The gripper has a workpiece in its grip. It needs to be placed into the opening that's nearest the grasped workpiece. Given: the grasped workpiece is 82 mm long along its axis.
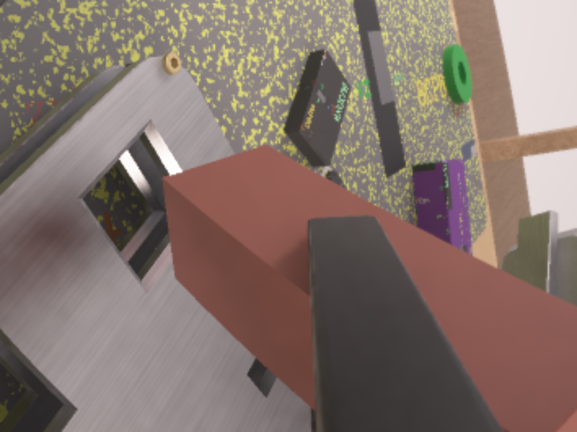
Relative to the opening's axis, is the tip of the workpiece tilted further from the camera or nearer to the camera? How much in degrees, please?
Further, 16°
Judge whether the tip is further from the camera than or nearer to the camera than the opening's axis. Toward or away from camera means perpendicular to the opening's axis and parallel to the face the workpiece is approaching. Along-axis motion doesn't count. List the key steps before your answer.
Tip at (219, 211), opening at (148, 205)
Gap along the axis ≈ 22.5 mm
Pushed straight in, it lands at (142, 212)
Its miss has a component of 5.4 px nearer to the camera
Scale that way ≈ 3.16 px/mm
Offset = 5.4 / 3.16 = 1.7 mm
=> Nearer
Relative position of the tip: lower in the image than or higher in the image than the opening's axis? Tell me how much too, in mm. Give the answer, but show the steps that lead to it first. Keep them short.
Tip at (219, 211), opening at (148, 205)
Gap along the axis ≈ 22.5 mm
Pushed straight in, it lands at (142, 212)
Its miss has a component of 6.9 px toward the bottom of the picture
Scale that way ≈ 4.34 px/mm
Offset = 6.9 / 4.34 = 1.6 mm
=> Lower, 1.6 mm
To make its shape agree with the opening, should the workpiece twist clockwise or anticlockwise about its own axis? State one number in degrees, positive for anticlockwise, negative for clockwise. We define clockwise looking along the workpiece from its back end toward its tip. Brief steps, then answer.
Across its tip, its midline runs from (169, 228) to (265, 194)
Matched to the opening, that would run from (174, 243) to (261, 179)
So it's rolled about 19° clockwise
=> 19
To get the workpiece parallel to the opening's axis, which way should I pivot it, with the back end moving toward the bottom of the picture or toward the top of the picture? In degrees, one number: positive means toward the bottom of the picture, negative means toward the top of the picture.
-26
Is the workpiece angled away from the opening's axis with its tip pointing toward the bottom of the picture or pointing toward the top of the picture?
Up
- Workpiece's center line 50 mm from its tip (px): (397, 340)
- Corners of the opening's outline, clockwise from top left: (150, 130), (198, 210), (147, 281), (88, 199)
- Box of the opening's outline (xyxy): [88, 130, 198, 281]
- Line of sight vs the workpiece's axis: 42°
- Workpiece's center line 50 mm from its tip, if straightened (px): (456, 194)
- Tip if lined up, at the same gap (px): (224, 203)
